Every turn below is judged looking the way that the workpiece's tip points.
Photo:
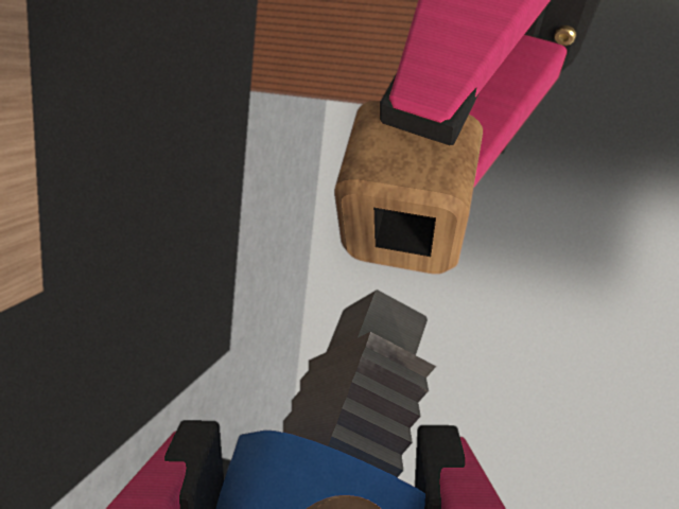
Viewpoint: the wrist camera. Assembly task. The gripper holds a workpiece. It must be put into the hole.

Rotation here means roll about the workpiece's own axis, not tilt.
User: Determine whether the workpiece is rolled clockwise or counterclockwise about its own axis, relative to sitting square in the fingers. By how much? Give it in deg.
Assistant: clockwise, 25 deg
